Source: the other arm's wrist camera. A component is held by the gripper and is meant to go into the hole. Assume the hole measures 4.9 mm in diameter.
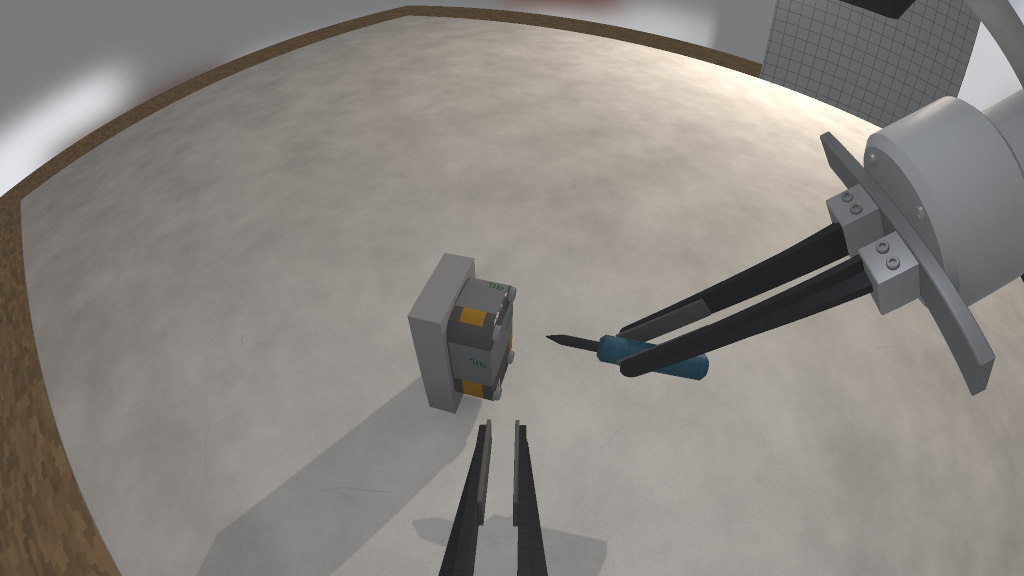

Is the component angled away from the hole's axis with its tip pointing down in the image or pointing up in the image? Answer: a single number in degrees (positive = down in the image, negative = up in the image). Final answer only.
0

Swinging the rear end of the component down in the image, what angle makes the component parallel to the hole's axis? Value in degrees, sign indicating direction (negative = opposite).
0

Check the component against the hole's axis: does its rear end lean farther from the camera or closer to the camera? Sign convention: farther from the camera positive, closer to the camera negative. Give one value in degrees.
0

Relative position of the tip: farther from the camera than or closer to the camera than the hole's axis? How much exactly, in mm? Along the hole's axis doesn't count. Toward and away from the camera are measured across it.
Can't tell exactly from this view: probably between 9.0 mm closer and 2.0 mm farther. A closer look or another angle would help.

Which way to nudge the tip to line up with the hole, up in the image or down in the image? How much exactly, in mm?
0.0 mm

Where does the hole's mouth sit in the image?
[507, 328]

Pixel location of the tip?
[546, 336]

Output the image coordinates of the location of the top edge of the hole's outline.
[508, 322]

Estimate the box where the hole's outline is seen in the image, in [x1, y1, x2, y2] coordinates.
[505, 322, 508, 333]

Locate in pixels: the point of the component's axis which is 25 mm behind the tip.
[604, 348]

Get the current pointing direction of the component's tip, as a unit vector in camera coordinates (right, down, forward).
[-0.96, -0.19, 0.19]

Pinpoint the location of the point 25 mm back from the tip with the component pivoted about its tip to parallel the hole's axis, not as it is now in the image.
[604, 348]

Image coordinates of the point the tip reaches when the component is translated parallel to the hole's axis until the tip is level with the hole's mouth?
[507, 327]
